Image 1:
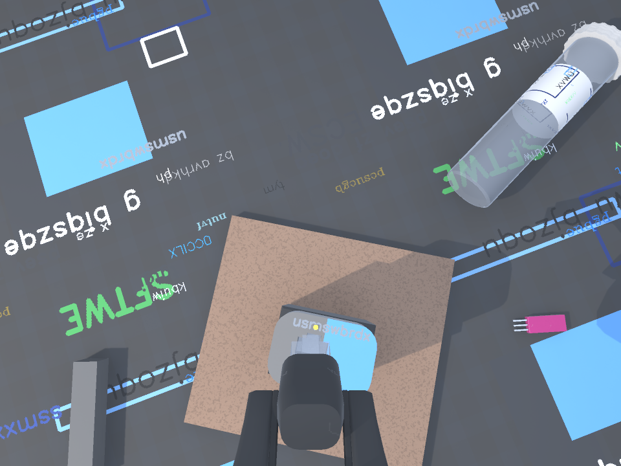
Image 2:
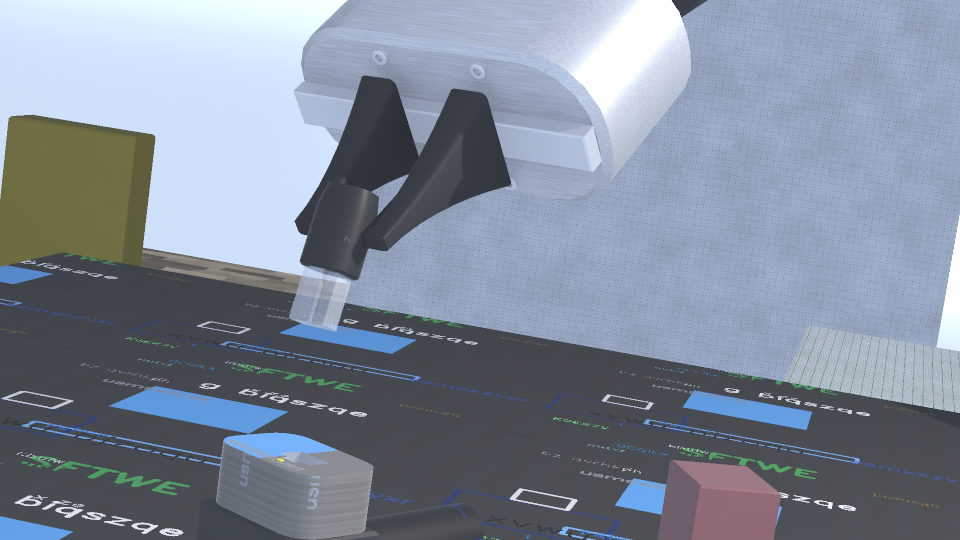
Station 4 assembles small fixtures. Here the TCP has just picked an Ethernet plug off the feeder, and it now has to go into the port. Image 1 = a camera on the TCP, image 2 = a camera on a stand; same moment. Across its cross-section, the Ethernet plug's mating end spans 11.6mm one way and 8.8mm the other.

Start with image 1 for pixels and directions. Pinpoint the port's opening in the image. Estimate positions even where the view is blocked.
[311, 349]

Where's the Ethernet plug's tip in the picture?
[310, 351]

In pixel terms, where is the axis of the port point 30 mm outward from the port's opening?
[309, 360]

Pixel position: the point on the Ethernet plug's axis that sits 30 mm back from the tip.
[310, 405]

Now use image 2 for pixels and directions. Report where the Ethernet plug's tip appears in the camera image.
[312, 324]

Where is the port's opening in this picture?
[305, 458]

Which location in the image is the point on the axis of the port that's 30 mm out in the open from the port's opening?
[318, 351]

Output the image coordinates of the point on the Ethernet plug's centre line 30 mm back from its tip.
[344, 219]

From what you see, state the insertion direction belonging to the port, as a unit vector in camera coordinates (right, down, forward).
[-0.14, 0.98, 0.14]

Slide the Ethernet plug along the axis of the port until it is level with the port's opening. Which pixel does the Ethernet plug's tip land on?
[294, 459]

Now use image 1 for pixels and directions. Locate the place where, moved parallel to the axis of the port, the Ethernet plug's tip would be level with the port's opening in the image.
[312, 339]

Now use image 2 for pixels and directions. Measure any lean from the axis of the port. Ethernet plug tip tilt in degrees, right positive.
-10

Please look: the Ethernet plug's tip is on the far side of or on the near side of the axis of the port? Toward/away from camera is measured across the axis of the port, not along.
near side

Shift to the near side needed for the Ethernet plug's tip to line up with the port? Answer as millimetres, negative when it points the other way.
-2.8

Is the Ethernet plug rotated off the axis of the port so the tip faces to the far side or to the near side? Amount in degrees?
near side, 15°

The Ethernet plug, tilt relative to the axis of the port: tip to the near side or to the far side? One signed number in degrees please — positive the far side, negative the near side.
-15

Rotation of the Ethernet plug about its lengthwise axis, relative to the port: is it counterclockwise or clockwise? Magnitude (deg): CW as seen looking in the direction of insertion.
counterclockwise, 11°

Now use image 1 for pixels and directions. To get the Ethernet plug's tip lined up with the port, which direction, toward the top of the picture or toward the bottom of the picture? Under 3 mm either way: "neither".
down
